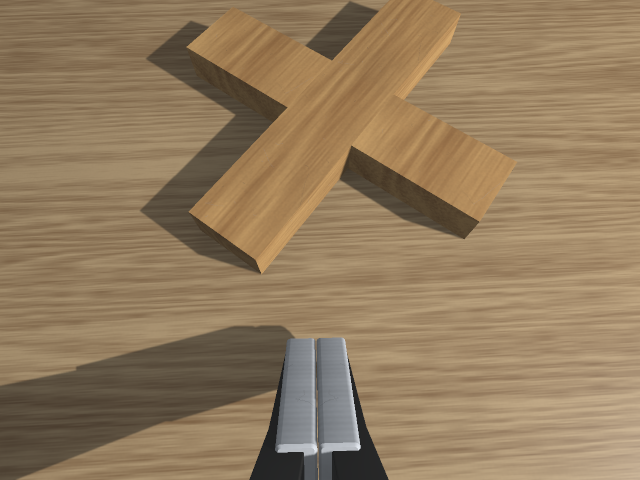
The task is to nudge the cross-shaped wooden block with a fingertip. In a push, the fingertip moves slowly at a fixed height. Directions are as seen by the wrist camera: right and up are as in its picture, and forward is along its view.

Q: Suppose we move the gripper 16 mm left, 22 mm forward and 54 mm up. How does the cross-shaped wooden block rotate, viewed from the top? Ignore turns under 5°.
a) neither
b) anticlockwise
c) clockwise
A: c

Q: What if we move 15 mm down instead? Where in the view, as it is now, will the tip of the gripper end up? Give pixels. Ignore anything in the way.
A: [316, 414]

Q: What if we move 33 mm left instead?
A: [193, 358]
